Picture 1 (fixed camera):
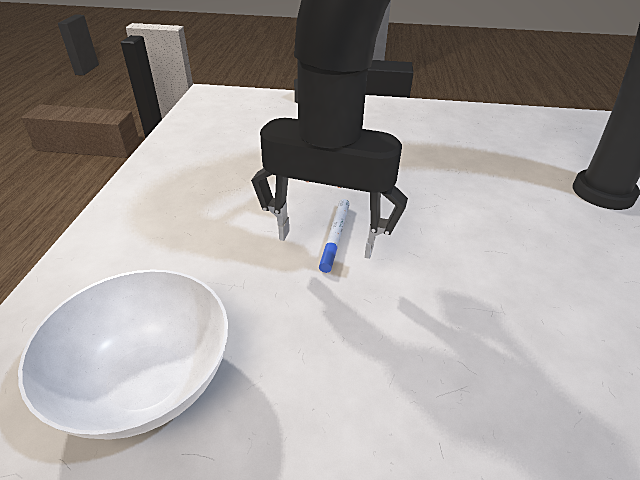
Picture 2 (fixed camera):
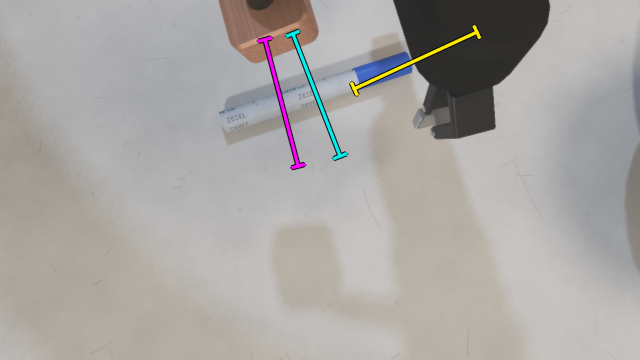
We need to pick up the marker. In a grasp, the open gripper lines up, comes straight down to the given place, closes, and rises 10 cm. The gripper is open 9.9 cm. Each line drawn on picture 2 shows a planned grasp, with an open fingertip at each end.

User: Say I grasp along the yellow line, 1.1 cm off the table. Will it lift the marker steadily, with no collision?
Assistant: No
